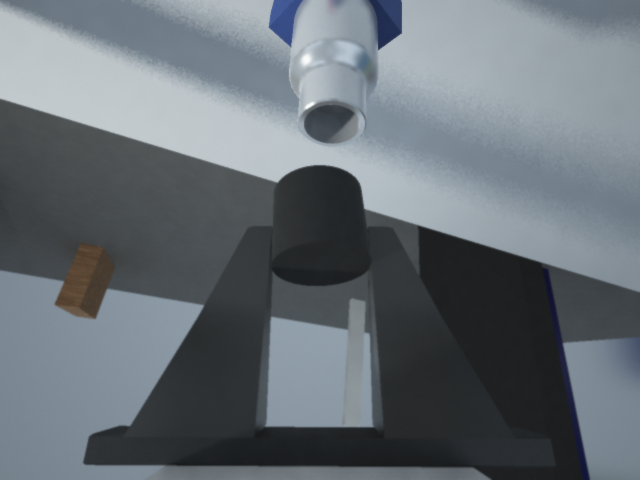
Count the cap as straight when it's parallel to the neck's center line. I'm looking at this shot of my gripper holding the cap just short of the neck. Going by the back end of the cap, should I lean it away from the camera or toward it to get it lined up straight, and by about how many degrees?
Away from the camera, 9.7°

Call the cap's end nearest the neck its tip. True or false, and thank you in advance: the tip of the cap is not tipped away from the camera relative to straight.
False

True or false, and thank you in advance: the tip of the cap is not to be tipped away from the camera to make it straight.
True

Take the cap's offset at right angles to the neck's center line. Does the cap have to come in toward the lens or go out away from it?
in

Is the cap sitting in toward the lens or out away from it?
out

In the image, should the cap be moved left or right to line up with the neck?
Right

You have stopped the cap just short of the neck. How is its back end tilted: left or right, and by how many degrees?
Right, 4.9°
